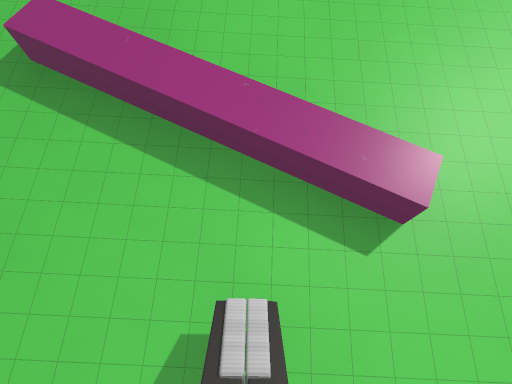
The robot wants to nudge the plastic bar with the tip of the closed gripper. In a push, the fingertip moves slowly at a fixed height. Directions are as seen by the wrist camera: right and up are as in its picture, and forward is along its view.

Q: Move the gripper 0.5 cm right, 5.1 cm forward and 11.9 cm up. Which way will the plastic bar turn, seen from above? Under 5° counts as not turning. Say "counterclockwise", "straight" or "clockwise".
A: counterclockwise

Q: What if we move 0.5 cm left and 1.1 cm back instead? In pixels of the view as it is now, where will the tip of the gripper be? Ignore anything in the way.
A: (228, 326)
